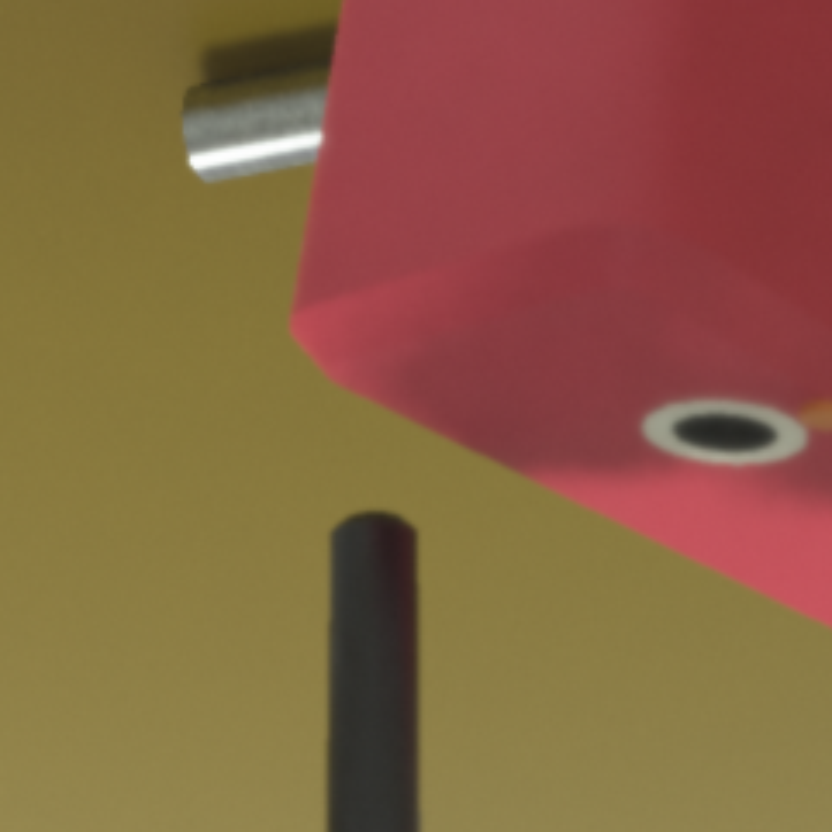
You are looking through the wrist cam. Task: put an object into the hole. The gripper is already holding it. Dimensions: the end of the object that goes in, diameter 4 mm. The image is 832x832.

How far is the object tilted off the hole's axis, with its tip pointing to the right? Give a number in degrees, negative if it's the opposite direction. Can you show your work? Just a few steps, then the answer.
Tip at (374, 521)
10 mm back along its center line: (373, 748)
If it were straight, that would be at (343, 746)
The difference has a component of 29.8 px to the right
At about 23.18 px/mm, that's 29.8 / 23.18 = 1.3 mm
Its tail end leans asin(1.3 / 10) = 7° that way, so its tip points to the left
Answer: -7
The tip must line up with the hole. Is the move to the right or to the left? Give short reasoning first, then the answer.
Tip at (374, 521), hole at (724, 432)
Gap along the axis ≈ 1.7 mm
Pushed straight in, it lands at (379, 485)
Its miss has a component of 338.1 px to the left
Scale that way ≈ 22.92 px/mm
Offset = 338.1 / 22.92 = 14.8 mm
Answer: right
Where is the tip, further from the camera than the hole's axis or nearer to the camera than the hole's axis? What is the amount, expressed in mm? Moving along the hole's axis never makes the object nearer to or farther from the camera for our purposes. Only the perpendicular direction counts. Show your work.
Tip at (374, 521), hole at (724, 432)
Gap along the axis ≈ 1.7 mm
Pushed straight in, it lands at (379, 485)
Its miss has a component of 88.2 px further from the camera
Scale that way ≈ 8.14 px/mm
Offset = 88.2 / 8.14 = 10.8 mm
Answer: further, 10.8 mm
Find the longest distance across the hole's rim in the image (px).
107 px
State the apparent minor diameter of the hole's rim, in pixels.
40 px
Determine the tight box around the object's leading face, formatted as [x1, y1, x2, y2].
[343, 511, 404, 531]
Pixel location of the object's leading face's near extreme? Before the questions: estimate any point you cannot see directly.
(373, 511)
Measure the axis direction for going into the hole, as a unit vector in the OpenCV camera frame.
[0.10, -0.84, 0.53]
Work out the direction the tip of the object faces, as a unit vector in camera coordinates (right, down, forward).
[-0.03, -0.85, 0.53]
